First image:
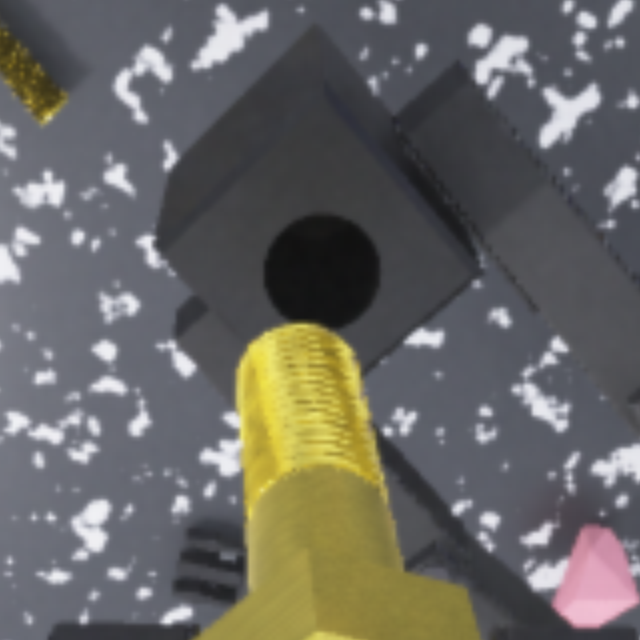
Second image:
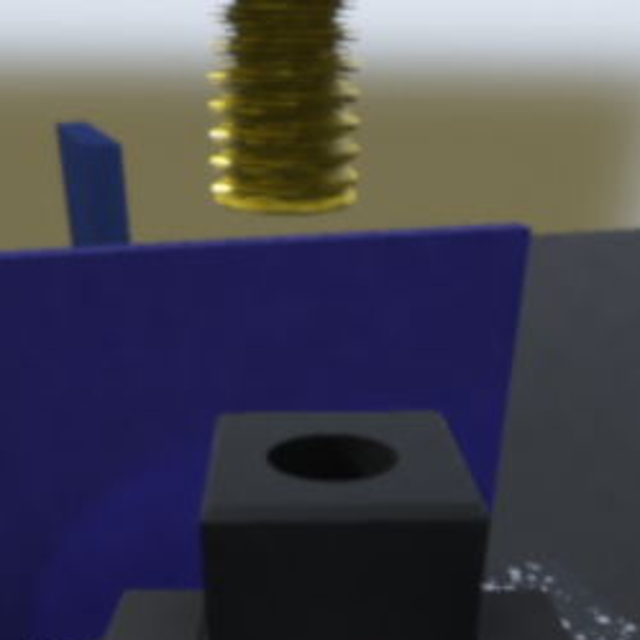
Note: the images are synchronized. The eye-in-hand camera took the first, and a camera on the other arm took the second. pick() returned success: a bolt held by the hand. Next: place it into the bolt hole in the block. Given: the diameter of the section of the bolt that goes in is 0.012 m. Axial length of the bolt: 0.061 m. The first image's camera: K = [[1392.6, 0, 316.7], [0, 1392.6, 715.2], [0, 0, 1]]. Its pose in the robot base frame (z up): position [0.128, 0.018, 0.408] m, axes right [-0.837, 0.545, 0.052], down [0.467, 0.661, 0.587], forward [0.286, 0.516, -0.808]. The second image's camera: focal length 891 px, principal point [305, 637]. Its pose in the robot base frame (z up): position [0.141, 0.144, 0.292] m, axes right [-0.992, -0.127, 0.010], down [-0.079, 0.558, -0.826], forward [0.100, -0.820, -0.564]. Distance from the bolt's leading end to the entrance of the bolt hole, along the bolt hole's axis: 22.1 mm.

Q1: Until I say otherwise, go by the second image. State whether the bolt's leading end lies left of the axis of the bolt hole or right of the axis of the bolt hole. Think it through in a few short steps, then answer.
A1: Tip at [285, 202], bolt hole at [332, 456]
Gap along the axis ≈ 22.1 mm
Pushed straight in, it lands at [288, 458]
Its miss has a component of 44.0 px left
Scale that way ≈ 10.46 px/mm
Offset = 44.0 / 10.46 = 4.2 mm
=> Left
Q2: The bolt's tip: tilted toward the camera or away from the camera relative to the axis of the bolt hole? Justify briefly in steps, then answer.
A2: If it were straight, the bolt would be seen about 83° from end-on
It's seen about 80° from end-on
Its back end leans 83 - 80 = 3° toward the camera, so its tip points away from the camera
=> Away
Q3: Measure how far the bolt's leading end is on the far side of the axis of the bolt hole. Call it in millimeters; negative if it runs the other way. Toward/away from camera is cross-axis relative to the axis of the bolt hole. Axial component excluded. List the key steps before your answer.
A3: The second image: tip at [285, 202], bolt hole at [332, 456]
The first image: tip at [299, 379], bolt hole at [322, 274]
Let g be the gap along the axis, d the offset away from the second image's camera, and s the offset to the right in the second image
s ≈ -4.2 mm
In the second image it looks 20.4 mm out along the axis: 0.93 g + 0.36 d + 0.01 s = 20.4
In the first image it looks 9.4 mm out along the axis: 0.3 g - 0.78 d - 0.55 s = 9.4
Solving: g = 22.2 mm, d = -0.6 mm
=> -0.6
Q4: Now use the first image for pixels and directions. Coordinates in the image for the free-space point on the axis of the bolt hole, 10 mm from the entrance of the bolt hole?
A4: [325, 305]
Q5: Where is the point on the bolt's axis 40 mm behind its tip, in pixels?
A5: [329, 603]
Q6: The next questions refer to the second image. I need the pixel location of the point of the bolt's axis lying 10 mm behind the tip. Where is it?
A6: [284, 56]
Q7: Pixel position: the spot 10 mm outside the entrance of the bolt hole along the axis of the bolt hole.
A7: [333, 350]
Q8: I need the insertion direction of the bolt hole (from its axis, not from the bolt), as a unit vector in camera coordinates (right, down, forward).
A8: [0.00, 0.84, 0.54]
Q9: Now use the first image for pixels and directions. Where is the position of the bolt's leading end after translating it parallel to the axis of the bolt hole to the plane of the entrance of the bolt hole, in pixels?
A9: [296, 303]
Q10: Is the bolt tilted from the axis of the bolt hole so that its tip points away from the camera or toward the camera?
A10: Toward
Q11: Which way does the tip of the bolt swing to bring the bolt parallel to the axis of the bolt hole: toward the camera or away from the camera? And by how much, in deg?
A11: Away, 2°
